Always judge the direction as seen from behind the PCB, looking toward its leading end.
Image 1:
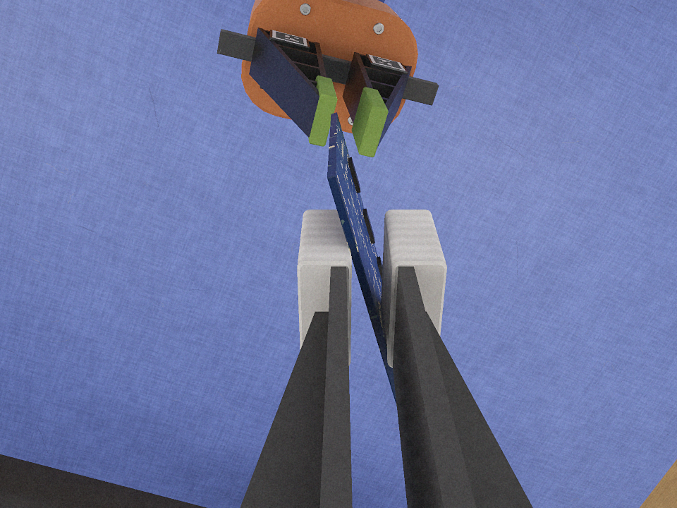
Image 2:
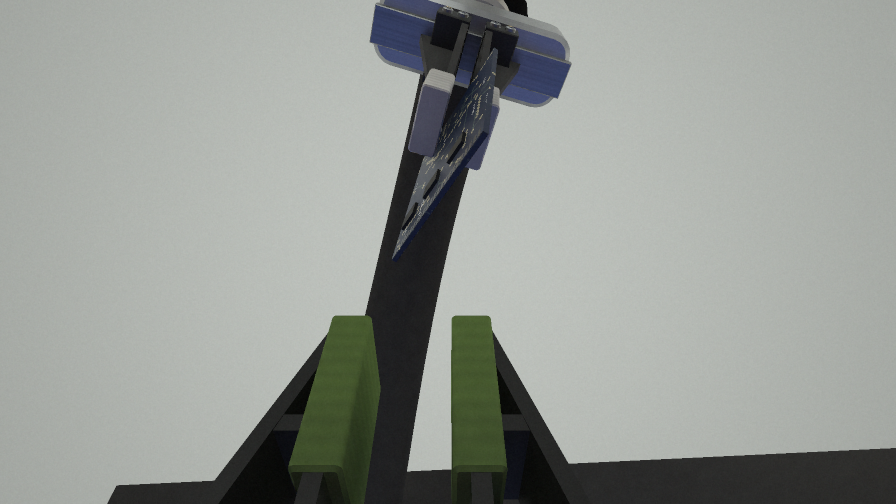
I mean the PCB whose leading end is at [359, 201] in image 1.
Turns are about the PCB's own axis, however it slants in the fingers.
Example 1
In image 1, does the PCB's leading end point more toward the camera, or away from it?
away

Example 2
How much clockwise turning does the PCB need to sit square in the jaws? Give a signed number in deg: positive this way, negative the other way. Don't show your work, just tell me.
16

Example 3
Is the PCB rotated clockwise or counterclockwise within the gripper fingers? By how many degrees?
16° counterclockwise
